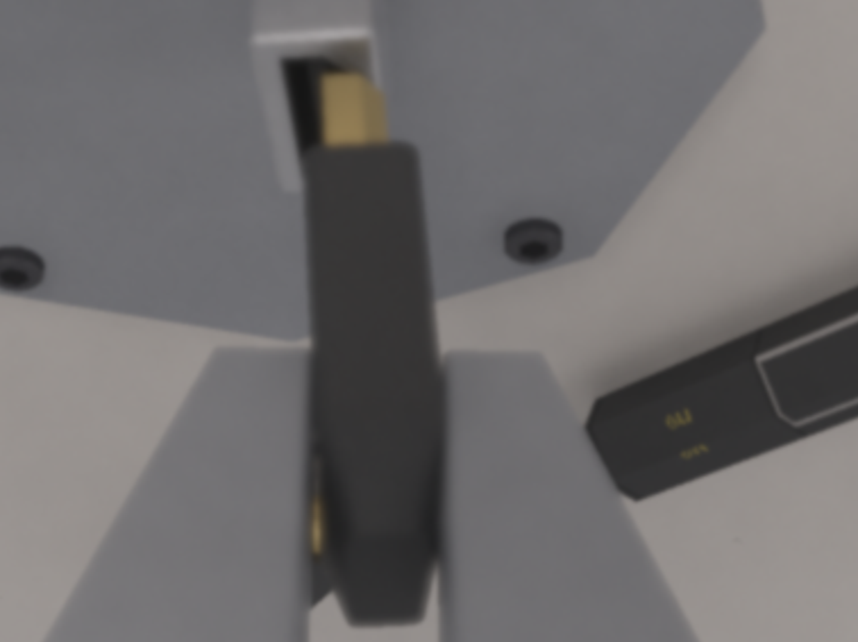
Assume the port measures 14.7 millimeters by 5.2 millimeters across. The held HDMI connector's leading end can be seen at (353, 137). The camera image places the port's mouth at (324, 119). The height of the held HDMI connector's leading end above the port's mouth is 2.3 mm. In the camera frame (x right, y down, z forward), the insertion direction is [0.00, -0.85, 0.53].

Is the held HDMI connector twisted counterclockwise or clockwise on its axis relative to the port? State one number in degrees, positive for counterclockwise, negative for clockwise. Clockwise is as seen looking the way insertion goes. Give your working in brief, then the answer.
Across its leading end, its midline runs from (324, 138) to (383, 136)
Matched to the port, that would run from (324, 140) to (383, 134)
So it's rolled about 5° clockwise
So: -5
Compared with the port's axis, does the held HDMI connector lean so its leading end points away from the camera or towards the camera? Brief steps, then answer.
Leading end at (353, 137)
30 mm back along its center line: (378, 472)
If it were straight, that would be at (354, 487)
The difference has a component of 13.6 px towards the camera
At about 6.91 px/mm, that's 13.6 / 6.91 = 2.0 mm
Its back end leans asin(2.0 / 30) = 4° that way, so its leading end points away from the camera
So: Away
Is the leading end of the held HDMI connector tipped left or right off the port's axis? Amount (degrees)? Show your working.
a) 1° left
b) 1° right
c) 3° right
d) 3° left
Leading end at (353, 137)
30 mm back along its center line: (378, 472)
If it were straight, that would be at (354, 487)
The difference has a component of 23.6 px right
At about 15.03 px/mm, that's 23.6 / 15.03 = 1.6 mm
Its back end leans asin(1.6 / 30) = 3° that way, so its leading end points left
So: d
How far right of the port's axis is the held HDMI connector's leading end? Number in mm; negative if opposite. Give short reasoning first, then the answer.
Leading end at (353, 137), port at (324, 119)
Gap along the axis ≈ 2.3 mm
Pushed straight in, it lands at (353, 114)
Its miss has a component of 29.7 px right
Scale that way ≈ 12.91 px/mm
Offset = 29.7 / 12.91 = 2.3 mm
So: 2.3
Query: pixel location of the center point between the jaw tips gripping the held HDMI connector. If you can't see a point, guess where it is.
(377, 414)
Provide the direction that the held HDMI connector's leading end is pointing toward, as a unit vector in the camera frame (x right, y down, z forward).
[-0.06, -0.81, 0.58]
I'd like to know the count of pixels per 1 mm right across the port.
12.9
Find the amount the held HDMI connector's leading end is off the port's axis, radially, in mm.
2.4 mm
